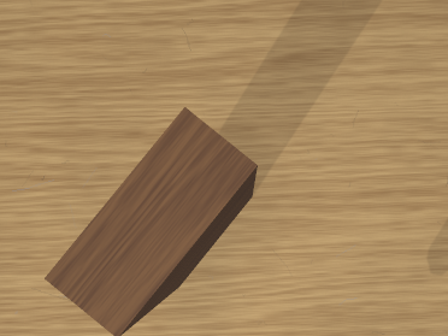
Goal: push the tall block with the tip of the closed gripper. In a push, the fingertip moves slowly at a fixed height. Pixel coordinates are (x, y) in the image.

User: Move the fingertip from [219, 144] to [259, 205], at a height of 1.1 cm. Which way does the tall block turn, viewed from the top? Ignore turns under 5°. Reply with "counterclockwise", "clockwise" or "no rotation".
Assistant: clockwise
